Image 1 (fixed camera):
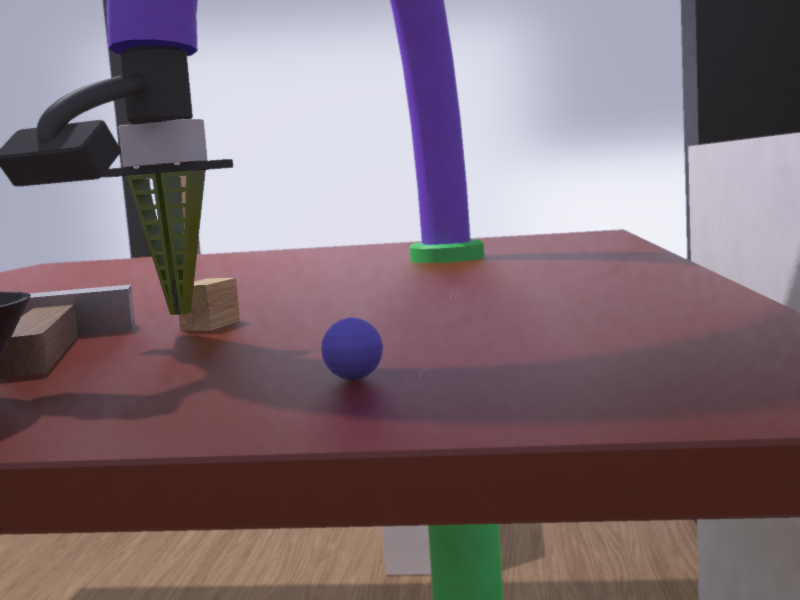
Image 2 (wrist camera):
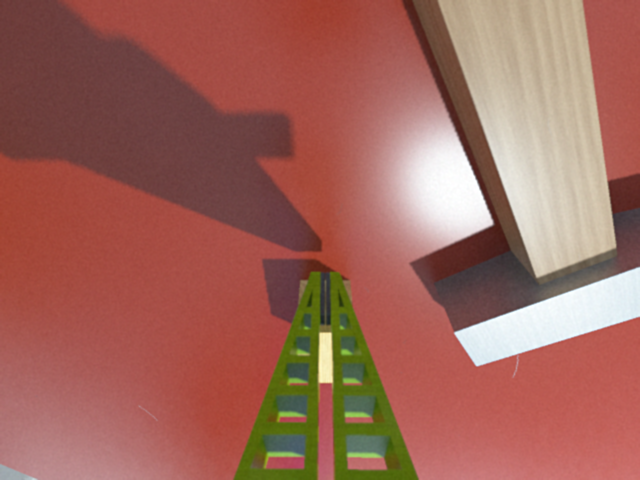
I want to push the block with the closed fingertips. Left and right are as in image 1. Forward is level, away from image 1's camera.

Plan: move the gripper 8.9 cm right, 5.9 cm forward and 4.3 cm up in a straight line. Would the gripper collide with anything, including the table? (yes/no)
yes
